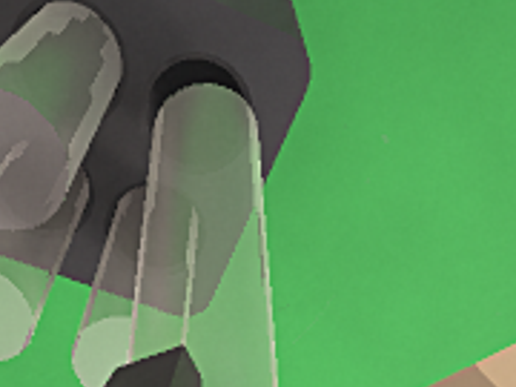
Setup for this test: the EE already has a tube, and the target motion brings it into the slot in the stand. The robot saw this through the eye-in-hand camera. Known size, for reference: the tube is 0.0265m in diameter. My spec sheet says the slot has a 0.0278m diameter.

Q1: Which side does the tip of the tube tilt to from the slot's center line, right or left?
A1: left
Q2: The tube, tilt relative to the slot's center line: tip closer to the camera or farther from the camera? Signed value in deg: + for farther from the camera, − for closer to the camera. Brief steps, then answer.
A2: If it were straight, the tube would be seen about 19° from end-on
It's seen about 28° from end-on
Its rear end leans 28 - 19 = 9° farther from the camera, so its tip points closer to the camera
Final answer: -9
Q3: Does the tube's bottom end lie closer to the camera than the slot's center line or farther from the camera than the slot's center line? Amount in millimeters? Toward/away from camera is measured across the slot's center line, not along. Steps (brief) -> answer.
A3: Tip at (205, 135), slot at (195, 117)
Gap along the axis ≈ 17.4 mm
Pushed straight in, it lands at (208, 113)
Its miss has a component of 5.5 px closer to the camera
Scale that way ≈ 3.87 px/mm
Offset = 5.5 / 3.87 = 1.4 mm
Final answer: closer, 1.4 mm
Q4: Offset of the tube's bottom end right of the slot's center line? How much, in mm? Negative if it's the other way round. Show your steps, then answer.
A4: Tip at (205, 135), slot at (195, 117)
Gap along the axis ≈ 17.4 mm
Pushed straight in, it lands at (208, 113)
Its miss has a component of 11.9 px right
Scale that way ≈ 3.63 px/mm
Offset = 11.9 / 3.63 = 3.3 mm
Final answer: 3.3
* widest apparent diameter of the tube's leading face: 93 px
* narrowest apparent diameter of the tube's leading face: 91 px
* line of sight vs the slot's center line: 17°
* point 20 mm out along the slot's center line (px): (191, 143)
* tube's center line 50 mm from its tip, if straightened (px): (195, 223)
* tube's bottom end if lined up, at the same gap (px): (192, 139)
